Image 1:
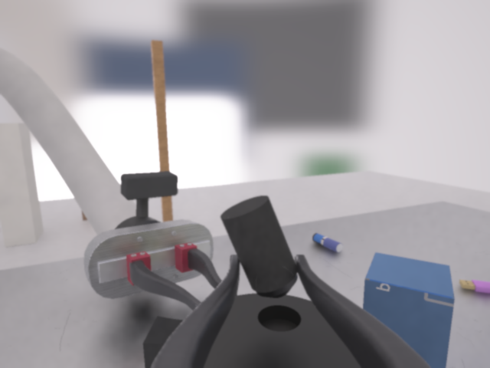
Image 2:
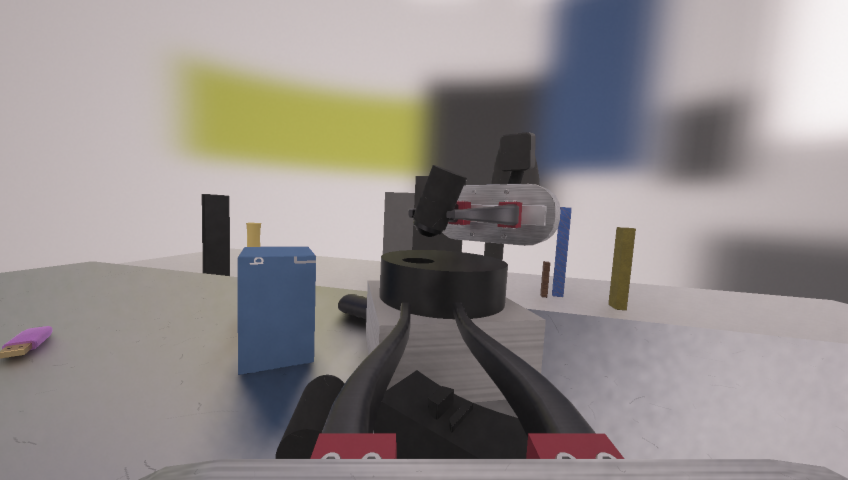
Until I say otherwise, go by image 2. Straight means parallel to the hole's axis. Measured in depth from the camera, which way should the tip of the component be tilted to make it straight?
Toward the camera

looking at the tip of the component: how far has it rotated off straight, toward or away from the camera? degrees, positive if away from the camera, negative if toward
+12°

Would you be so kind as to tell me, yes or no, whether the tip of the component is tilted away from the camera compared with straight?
Yes

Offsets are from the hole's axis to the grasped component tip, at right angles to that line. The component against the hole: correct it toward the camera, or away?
toward the camera

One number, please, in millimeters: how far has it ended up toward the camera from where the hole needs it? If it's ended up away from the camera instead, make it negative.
-5.3 mm

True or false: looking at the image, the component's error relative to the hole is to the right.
True

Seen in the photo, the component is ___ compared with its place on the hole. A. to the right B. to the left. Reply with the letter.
A

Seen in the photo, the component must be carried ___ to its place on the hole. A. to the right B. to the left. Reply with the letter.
B

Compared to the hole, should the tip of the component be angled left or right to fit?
Right.

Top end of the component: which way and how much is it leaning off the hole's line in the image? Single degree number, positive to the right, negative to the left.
18°
